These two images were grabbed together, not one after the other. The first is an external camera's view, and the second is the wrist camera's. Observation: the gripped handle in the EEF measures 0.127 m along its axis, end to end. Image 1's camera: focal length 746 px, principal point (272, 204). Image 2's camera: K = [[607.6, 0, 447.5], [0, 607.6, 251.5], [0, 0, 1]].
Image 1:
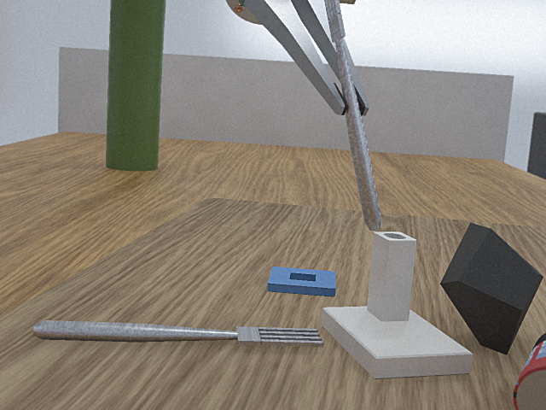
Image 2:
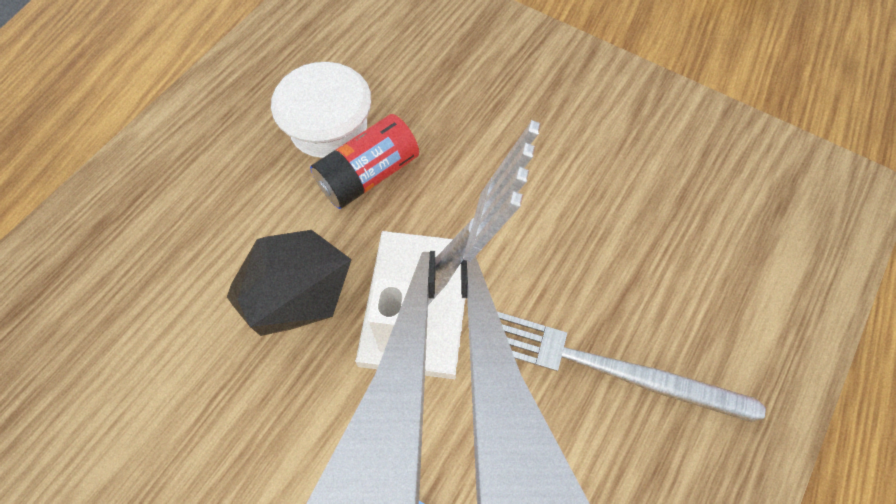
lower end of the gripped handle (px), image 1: (374, 229)
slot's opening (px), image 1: (394, 236)
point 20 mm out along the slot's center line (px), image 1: (398, 194)
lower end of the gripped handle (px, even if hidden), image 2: (416, 302)
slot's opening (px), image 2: (390, 301)
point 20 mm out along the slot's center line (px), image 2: (385, 281)
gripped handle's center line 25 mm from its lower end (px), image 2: (428, 286)
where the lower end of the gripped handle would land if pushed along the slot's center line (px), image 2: (416, 305)
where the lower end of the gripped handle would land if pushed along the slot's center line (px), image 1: (374, 235)
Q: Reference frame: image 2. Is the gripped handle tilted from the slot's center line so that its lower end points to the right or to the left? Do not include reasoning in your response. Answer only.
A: left
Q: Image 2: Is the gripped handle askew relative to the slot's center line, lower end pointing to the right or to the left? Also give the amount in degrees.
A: 10 deg left
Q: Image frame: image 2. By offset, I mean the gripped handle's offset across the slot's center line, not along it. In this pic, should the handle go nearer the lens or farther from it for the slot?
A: Farther
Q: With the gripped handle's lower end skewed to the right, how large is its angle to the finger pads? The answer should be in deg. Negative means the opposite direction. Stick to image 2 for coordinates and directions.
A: -12
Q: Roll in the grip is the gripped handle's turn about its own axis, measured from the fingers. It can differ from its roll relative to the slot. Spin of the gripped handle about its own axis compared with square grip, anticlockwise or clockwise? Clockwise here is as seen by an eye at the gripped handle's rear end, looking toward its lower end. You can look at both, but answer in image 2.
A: clockwise
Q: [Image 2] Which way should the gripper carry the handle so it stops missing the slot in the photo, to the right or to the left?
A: It should carry it to the left.
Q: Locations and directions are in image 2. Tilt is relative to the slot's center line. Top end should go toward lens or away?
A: away
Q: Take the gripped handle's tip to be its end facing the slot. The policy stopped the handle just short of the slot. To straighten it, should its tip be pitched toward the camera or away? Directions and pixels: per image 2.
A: Its tip should be pitched toward the camera.
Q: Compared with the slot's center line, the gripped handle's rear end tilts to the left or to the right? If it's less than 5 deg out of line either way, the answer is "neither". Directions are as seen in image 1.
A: left
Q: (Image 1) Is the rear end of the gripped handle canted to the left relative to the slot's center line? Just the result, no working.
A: yes
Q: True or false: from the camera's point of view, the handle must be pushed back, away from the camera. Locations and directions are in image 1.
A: True
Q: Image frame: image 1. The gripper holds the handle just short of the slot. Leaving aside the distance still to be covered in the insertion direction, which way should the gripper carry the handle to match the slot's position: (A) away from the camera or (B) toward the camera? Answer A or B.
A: A
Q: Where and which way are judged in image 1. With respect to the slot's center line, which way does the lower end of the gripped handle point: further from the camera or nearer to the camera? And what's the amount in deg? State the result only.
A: 1 deg nearer
